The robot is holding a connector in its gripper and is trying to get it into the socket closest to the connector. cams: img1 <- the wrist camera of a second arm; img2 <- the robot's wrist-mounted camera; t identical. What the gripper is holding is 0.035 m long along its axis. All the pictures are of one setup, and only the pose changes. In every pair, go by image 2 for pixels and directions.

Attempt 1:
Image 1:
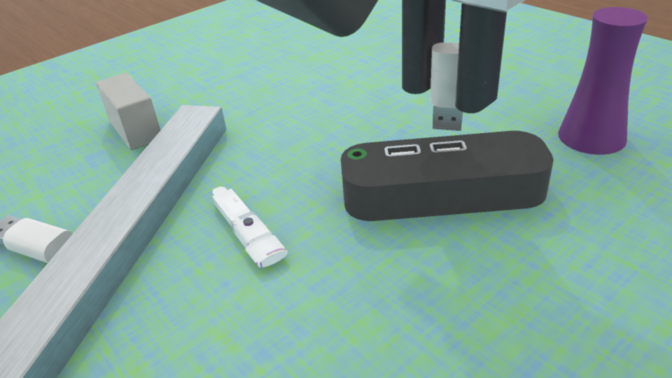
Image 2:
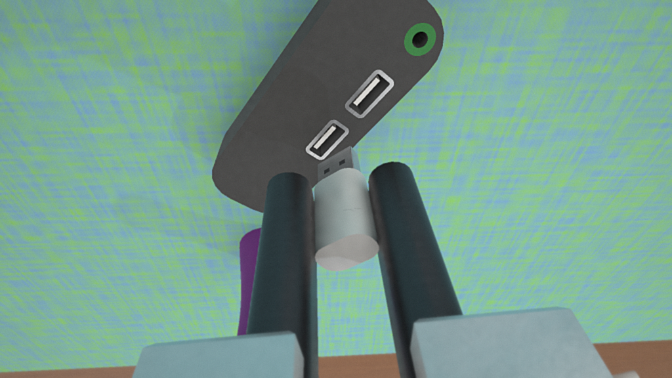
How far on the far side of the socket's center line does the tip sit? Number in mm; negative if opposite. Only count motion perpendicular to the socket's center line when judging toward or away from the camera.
2.6
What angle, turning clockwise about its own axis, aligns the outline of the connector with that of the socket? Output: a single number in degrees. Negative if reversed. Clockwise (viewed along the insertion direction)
-17
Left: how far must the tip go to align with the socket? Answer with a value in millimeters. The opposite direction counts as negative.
2.8
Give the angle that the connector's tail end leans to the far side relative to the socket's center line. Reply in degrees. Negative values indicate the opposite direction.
0

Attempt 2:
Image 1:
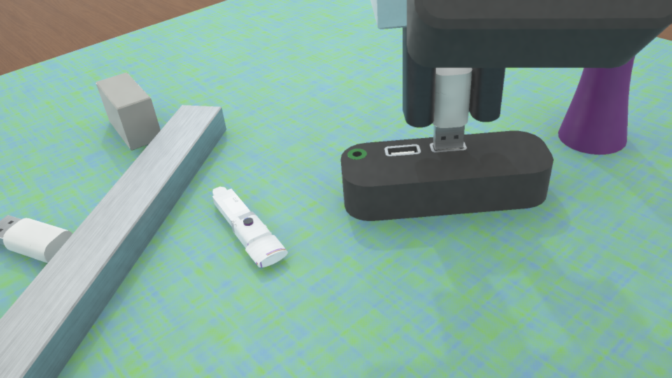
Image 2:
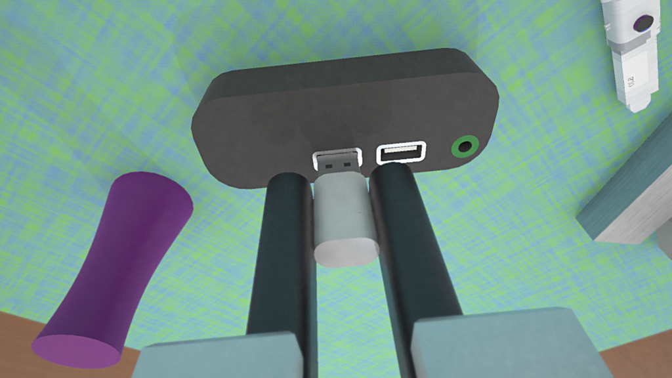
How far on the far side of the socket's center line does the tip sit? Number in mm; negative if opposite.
0.0
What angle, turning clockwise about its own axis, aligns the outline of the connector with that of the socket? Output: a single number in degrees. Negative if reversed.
0
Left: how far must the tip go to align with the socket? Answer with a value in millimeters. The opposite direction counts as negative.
0.0
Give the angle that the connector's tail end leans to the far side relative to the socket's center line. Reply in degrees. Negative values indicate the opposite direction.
0
